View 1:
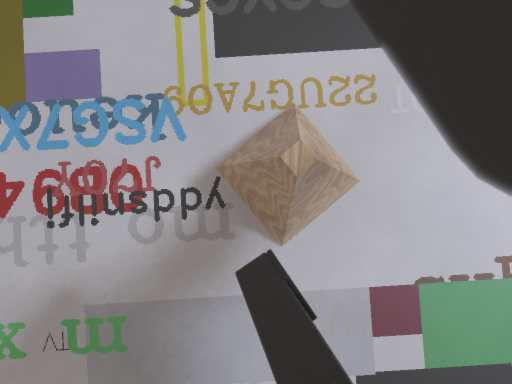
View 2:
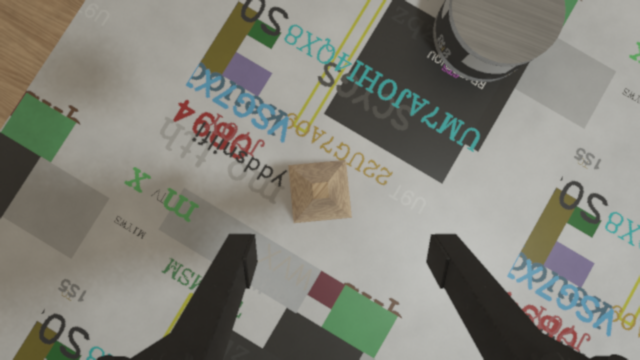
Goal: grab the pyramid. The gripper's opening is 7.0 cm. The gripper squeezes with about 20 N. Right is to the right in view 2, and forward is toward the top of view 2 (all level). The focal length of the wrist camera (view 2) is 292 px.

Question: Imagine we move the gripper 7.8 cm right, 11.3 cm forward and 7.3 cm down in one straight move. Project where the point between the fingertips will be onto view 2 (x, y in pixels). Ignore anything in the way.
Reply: (447, 60)

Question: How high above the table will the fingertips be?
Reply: 5.1 cm

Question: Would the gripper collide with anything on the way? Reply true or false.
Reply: false
